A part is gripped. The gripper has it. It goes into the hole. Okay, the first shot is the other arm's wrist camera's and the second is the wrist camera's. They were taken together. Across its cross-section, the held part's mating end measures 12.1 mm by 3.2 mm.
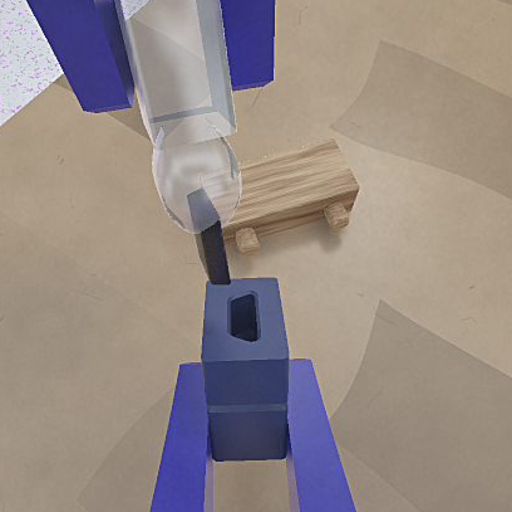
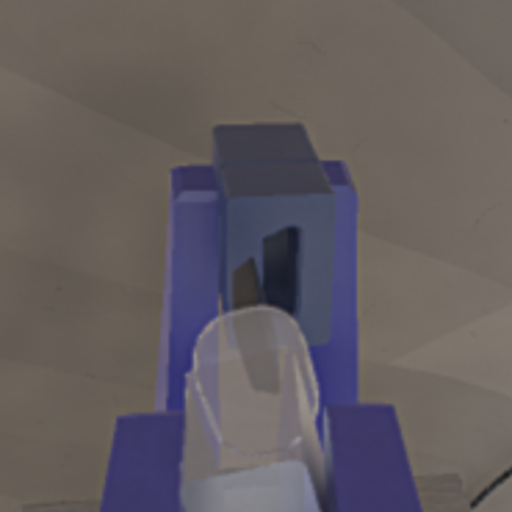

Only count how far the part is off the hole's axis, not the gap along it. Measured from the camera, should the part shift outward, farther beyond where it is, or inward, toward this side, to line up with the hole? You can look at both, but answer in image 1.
Inward
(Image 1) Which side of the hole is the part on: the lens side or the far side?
the far side
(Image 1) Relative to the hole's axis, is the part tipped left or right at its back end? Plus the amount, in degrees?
5° left
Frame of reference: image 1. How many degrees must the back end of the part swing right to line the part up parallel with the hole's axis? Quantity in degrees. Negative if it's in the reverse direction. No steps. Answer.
5
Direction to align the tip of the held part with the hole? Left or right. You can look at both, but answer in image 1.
Right
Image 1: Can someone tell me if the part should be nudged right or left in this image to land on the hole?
It should be nudged right.
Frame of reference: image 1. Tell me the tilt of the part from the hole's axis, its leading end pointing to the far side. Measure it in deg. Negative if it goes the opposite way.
0
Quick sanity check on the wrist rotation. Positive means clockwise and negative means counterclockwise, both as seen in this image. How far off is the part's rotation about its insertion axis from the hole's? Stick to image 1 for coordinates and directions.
-15°
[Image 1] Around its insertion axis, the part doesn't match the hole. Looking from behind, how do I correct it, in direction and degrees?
Clockwise by 15°
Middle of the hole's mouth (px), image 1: [243, 314]
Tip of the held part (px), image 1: [213, 268]
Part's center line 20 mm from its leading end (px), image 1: [192, 158]
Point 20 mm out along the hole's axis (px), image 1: [239, 214]
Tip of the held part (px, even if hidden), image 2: [253, 298]
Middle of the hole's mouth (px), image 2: [280, 274]
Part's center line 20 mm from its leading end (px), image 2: [257, 395]
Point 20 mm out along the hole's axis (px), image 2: [304, 357]
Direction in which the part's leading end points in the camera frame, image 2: [-0.03, -0.46, 0.89]
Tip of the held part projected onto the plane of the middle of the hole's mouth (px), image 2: [245, 264]
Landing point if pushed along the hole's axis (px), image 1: [217, 309]
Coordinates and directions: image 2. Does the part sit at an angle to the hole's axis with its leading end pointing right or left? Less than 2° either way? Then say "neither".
Right
